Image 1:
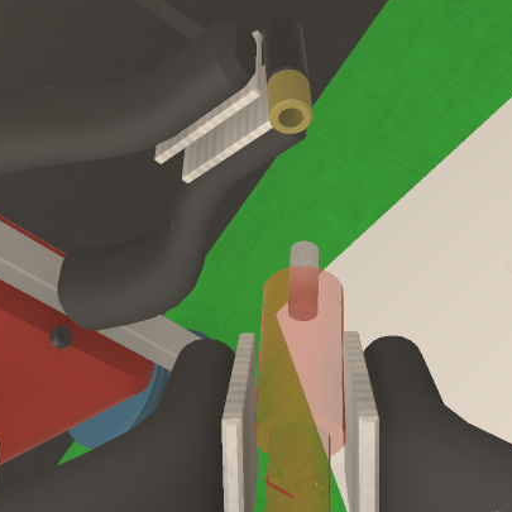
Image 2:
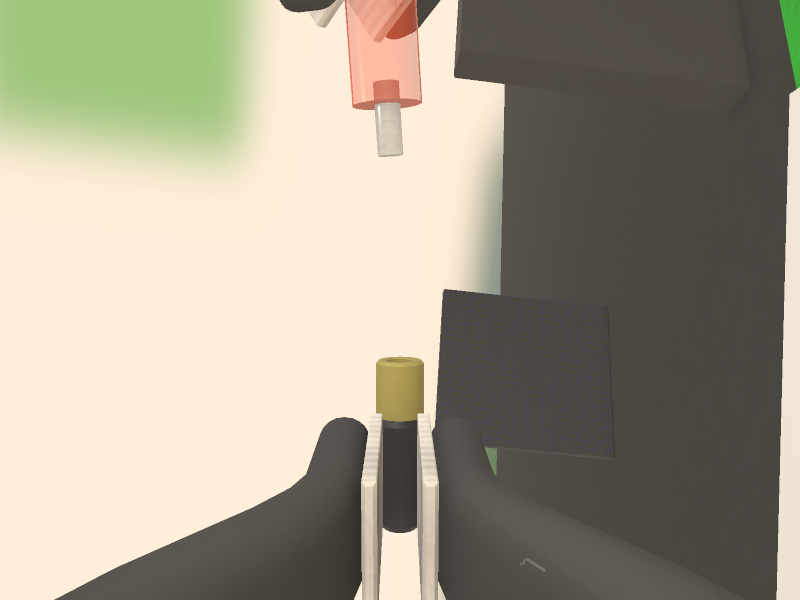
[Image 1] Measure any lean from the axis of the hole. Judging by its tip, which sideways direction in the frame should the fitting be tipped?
Left
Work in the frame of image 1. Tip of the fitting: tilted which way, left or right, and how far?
5° to the right
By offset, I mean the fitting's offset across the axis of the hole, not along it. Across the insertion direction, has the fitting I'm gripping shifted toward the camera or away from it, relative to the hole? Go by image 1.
It has shifted toward the camera.
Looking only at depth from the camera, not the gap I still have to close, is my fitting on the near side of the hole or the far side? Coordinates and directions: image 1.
It's on the near side.
